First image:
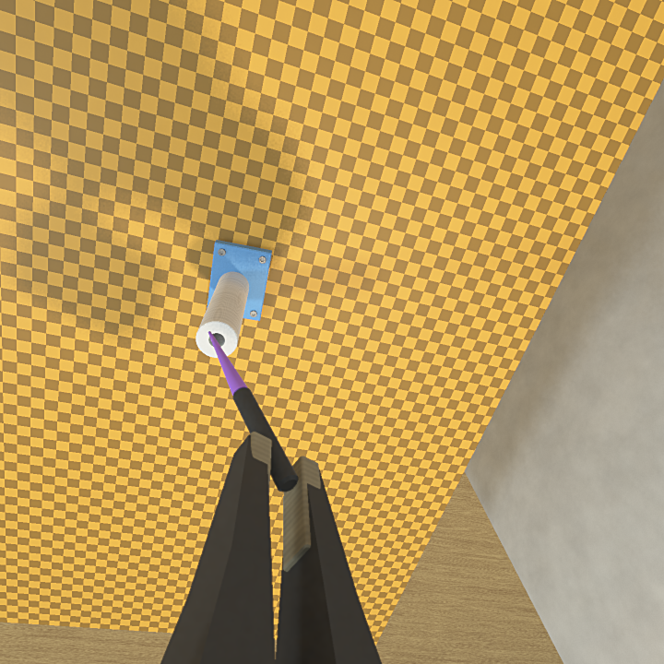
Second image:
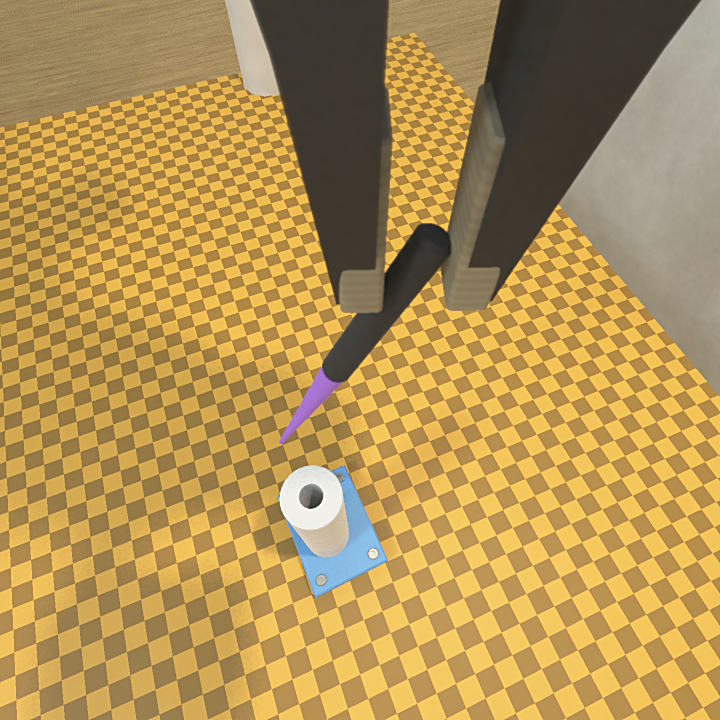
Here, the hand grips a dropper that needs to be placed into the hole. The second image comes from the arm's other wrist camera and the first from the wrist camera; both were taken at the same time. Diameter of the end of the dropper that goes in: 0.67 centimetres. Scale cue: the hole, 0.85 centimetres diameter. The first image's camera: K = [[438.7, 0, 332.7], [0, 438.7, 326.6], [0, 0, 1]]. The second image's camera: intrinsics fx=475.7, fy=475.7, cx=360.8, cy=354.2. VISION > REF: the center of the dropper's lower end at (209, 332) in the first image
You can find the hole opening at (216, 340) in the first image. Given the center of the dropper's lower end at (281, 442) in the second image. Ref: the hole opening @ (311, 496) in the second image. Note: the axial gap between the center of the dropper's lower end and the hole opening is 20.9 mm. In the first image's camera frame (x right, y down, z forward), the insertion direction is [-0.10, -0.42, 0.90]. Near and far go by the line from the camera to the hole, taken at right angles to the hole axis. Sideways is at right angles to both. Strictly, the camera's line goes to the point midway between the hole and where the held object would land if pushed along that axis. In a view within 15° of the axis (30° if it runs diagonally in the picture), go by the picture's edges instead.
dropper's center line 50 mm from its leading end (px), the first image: (245, 400)
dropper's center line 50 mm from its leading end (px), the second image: (342, 361)
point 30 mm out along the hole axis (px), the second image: (301, 472)
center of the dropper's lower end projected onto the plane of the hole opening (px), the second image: (289, 461)
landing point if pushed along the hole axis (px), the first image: (215, 314)
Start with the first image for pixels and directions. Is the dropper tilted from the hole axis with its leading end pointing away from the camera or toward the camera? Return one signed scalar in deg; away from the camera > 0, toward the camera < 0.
-1
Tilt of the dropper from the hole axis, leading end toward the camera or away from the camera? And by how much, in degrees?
toward, 1°
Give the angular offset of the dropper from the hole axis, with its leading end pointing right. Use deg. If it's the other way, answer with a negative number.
-25
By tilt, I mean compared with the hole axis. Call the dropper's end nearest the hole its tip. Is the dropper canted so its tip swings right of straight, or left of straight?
Left
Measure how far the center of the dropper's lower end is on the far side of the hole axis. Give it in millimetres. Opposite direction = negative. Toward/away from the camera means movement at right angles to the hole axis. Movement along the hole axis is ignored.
-13.9
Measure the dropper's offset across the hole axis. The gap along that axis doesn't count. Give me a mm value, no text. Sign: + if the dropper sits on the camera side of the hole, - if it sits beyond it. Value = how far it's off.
13.9
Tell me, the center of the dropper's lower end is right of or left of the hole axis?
left
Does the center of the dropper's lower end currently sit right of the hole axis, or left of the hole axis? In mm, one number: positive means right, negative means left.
-4.6
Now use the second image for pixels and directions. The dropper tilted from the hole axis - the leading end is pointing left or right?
left
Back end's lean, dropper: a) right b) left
a
